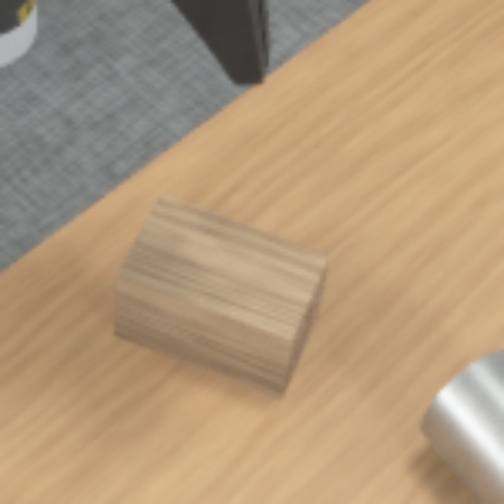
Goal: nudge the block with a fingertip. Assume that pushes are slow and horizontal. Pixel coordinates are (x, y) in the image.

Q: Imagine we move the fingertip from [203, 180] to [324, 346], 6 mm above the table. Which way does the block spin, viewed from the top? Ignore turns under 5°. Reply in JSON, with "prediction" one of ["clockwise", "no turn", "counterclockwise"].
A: {"prediction": "clockwise"}

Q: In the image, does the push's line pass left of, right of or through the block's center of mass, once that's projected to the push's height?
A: Right of it

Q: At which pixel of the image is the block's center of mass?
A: [220, 295]

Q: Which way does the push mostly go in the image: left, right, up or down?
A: down
